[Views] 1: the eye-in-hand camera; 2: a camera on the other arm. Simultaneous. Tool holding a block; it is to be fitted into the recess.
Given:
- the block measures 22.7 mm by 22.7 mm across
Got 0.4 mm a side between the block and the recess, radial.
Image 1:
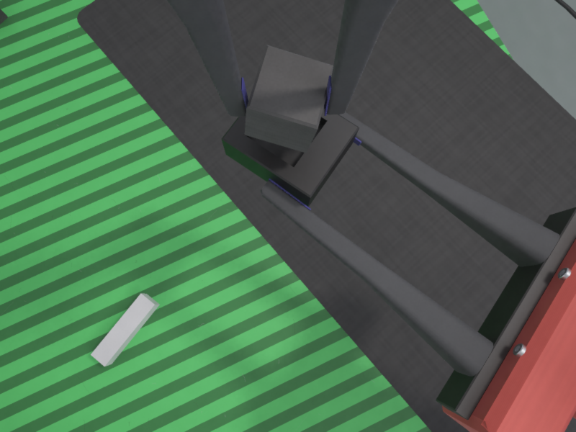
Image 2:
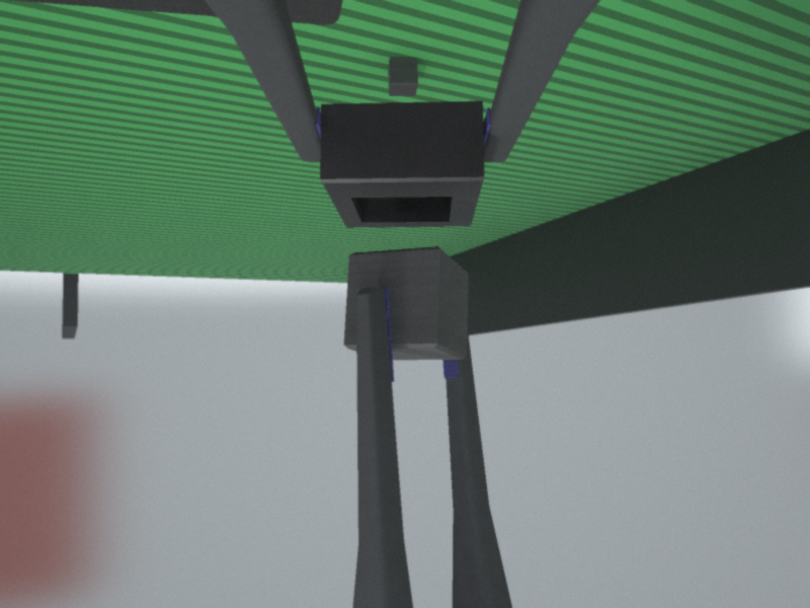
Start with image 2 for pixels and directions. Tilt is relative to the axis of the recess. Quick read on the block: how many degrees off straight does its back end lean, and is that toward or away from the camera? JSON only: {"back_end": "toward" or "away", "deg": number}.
{"back_end": "toward", "deg": 5}

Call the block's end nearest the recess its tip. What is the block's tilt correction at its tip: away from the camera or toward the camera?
The tip needs 5° toward the camera.

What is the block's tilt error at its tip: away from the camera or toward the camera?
The tip is off by 5° away from the camera.

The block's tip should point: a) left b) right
a

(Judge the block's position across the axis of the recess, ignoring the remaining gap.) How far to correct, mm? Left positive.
1.9 mm

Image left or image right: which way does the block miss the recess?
Image right
